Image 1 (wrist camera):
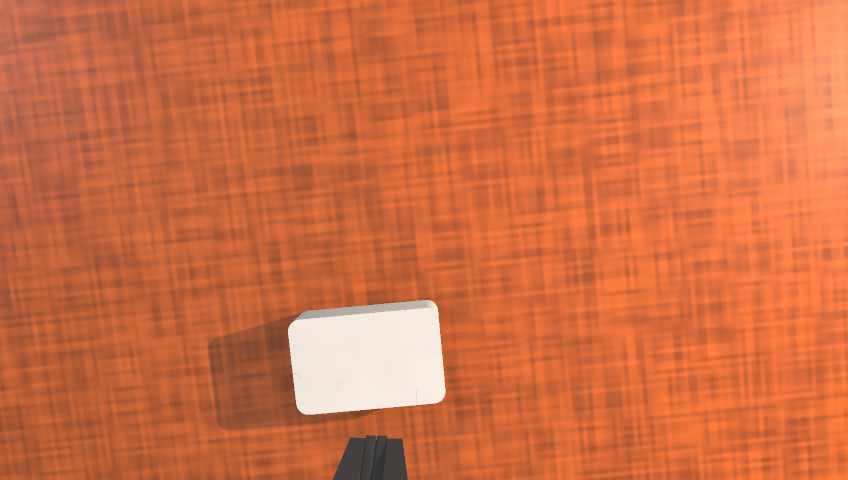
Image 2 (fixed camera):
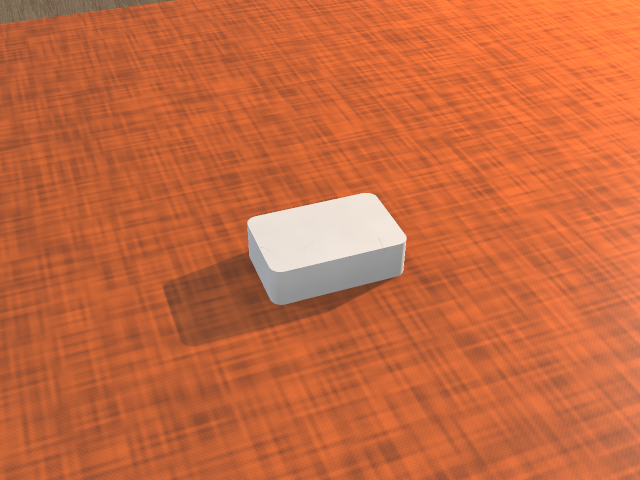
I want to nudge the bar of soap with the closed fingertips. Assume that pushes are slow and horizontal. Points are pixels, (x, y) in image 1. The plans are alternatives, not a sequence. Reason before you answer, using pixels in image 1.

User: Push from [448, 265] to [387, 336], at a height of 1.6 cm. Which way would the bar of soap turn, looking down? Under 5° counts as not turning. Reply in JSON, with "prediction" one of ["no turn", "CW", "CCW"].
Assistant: Center of mass: [369, 355]
The line of the push goes through the center of mass.
The fingertip meets that side 46° from head-on, so it slides along it, and the force ends up left of the center of mass.
That turns it clockwise.
Answer: {"prediction": "CW"}

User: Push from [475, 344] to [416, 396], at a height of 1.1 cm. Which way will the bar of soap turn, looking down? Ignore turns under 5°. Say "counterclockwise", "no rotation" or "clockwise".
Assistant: Center of mass: [369, 355]
Looking along the push, its line passes 3.4 cm left of the center of mass.
Pushing on the left turns it clockwise.
Answer: clockwise

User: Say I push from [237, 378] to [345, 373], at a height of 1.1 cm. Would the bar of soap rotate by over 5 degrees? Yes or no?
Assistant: Center of mass: [369, 355]
Looking along the push, its line passes 0.9 cm right of the center of mass.
Pushing on the right turns it counterclockwise.
Answer: Yes

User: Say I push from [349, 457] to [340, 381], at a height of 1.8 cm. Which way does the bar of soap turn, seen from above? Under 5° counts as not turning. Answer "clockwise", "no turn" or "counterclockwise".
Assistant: Center of mass: [369, 355]
Looking along the push, its line passes 1.6 cm left of the center of mass.
Pushing on the left turns it clockwise.
Answer: clockwise
